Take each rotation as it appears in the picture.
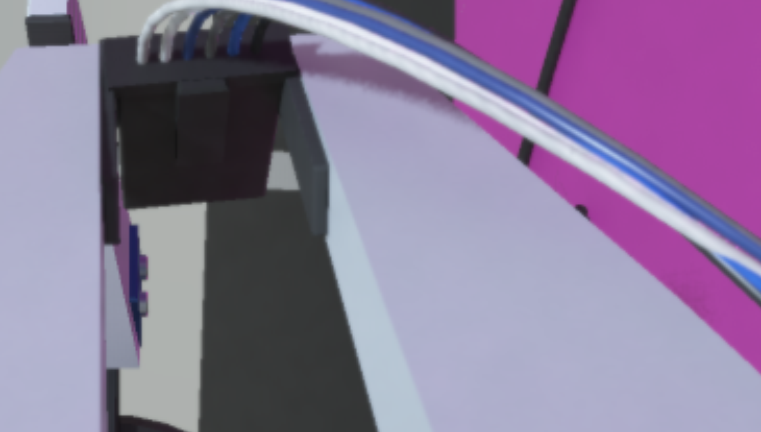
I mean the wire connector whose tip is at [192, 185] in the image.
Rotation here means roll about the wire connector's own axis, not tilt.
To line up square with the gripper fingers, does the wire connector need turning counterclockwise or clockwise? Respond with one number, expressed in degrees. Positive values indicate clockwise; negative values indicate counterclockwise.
3

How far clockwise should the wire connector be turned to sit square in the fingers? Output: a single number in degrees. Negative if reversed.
3
